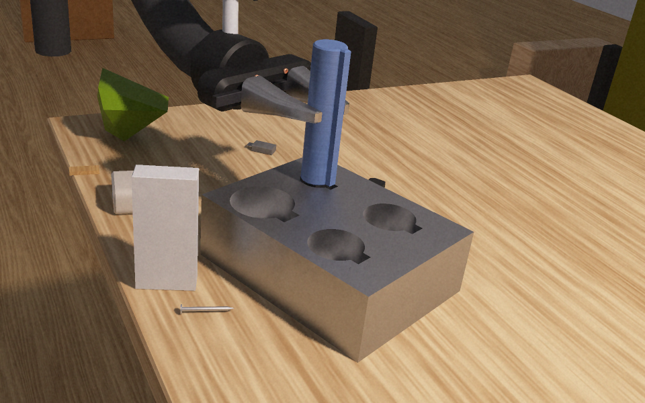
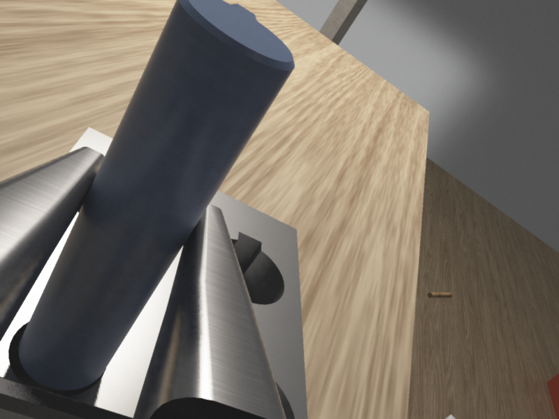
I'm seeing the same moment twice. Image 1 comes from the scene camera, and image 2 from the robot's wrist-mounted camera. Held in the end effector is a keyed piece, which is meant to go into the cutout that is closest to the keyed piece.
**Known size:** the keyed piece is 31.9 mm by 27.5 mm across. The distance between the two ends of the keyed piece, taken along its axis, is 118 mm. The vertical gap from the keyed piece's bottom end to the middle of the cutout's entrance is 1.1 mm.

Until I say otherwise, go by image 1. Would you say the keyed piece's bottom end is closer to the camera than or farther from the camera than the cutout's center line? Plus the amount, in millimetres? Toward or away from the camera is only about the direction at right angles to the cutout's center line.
0.6 mm closer
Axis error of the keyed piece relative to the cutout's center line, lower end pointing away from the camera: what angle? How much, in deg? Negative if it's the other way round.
0
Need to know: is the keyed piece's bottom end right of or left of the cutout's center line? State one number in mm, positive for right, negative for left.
-0.9
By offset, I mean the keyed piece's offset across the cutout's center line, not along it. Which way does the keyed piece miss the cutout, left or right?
left
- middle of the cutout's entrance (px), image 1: [317, 179]
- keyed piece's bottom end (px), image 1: [316, 178]
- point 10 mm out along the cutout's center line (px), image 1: [318, 168]
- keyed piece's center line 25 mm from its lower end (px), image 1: [319, 152]
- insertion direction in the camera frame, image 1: [-0.10, 0.87, 0.49]
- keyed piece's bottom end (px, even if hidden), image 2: [64, 352]
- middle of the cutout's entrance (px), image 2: [60, 353]
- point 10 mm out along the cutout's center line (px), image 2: [70, 334]
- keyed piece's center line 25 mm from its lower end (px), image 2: [91, 304]
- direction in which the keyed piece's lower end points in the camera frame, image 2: [-0.52, 0.71, 0.47]
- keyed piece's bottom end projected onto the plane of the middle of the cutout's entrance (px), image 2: [63, 354]
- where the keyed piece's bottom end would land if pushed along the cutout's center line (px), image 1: [316, 179]
